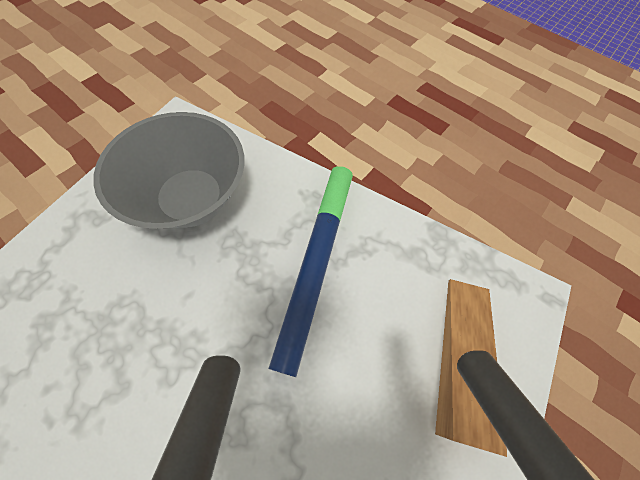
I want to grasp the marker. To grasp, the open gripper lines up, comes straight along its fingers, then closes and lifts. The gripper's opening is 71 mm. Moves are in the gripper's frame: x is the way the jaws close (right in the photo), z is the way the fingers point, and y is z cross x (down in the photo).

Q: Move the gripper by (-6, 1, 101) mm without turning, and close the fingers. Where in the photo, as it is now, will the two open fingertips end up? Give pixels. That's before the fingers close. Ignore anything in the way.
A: (263, 252) and (374, 252)

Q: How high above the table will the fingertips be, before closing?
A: 9 mm

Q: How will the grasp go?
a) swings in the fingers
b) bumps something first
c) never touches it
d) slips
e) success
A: e
